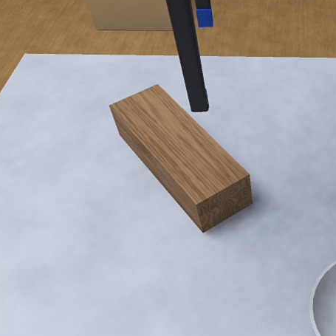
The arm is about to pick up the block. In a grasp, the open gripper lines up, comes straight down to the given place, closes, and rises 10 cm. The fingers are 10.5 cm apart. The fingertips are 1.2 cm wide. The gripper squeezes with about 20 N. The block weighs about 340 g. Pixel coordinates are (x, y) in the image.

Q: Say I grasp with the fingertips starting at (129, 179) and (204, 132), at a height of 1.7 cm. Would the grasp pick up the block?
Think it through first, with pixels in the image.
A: Way in: clear.
The fingers overlap it by 3.0 cm from their tips.
Width at the pads: 6.4 cm
Once gripped, the pads press on it about 5° from head-on.
Weight: about 340 g
Center of mass: (178, 152), 1.2 cm horizontally from the middle of where it's gripped
The pads can hold that.
Answer: Yes.
